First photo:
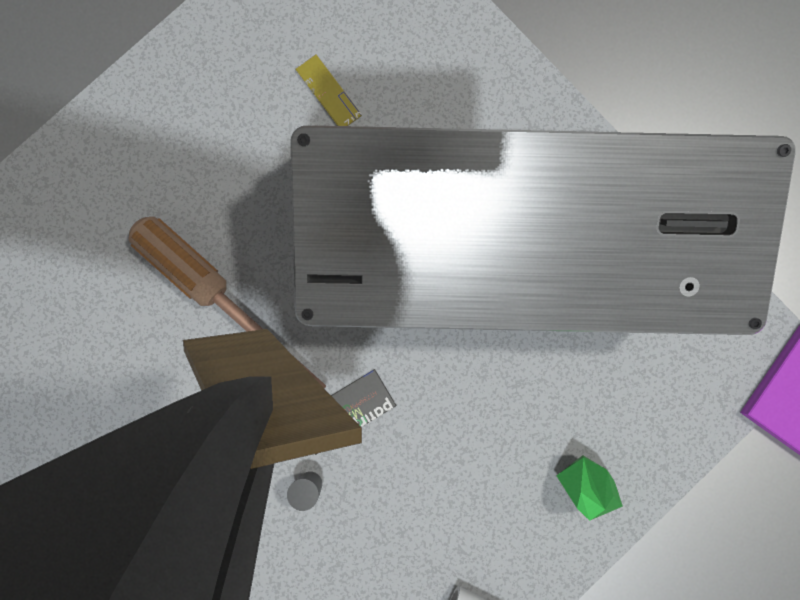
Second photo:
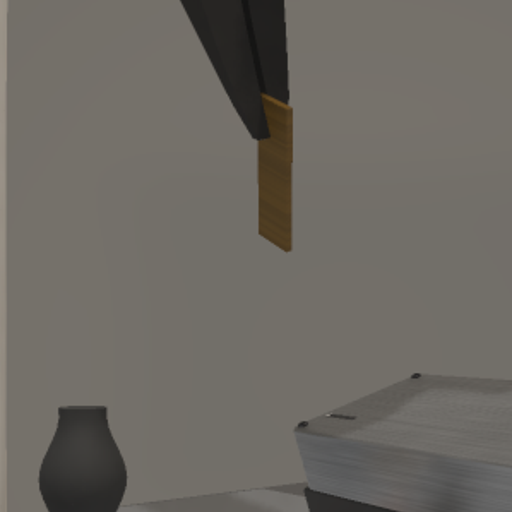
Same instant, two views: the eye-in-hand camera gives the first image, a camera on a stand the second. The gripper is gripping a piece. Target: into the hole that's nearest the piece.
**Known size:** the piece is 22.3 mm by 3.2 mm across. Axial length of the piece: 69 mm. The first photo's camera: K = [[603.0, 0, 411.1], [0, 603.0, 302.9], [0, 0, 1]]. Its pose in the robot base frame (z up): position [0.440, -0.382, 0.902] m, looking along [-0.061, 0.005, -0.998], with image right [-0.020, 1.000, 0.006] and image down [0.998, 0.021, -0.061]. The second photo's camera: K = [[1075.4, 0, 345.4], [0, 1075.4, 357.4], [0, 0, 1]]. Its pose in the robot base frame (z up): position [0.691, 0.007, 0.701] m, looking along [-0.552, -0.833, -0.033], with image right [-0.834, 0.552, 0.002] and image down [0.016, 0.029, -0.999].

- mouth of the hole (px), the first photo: (334, 279)
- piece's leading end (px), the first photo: (226, 339)
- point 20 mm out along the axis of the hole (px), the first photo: (327, 290)
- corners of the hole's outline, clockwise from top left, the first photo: (306, 274), (362, 275), (362, 284), (306, 283)
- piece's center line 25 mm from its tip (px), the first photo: (246, 368)
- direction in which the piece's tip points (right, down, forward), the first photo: [-0.46, -0.22, 0.86]
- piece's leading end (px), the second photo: (275, 242)
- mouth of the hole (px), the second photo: (341, 416)
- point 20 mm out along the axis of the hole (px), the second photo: (330, 376)
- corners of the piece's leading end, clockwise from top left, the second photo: (258, 234), (264, 232), (292, 251), (286, 252)
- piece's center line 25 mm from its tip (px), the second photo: (274, 193)
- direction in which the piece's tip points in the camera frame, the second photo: [-0.03, 0.83, 0.56]
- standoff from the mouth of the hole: 84.9 mm
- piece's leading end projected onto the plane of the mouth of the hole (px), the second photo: (321, 413)
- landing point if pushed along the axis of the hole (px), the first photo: (288, 276)
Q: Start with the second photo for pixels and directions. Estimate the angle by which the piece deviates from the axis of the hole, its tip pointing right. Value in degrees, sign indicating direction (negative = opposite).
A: -13.4
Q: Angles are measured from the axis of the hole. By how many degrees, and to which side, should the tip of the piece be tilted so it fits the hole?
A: 13.4° to the right
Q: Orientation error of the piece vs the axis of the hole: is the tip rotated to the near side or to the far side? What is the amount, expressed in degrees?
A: 23.8° to the far side
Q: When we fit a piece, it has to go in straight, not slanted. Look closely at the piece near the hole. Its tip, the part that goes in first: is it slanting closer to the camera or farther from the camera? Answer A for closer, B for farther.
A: B
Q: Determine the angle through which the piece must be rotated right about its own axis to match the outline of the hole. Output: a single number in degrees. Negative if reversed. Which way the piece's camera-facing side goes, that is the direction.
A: -1.2
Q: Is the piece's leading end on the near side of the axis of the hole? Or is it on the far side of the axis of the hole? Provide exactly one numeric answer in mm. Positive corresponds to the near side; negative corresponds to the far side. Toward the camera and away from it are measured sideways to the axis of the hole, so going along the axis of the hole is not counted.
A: -16.6
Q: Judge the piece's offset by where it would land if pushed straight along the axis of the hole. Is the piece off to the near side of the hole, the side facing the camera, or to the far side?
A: far
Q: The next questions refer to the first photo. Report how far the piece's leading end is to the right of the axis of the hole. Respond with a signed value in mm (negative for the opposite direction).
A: -18.7
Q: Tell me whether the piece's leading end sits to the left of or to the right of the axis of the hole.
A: left
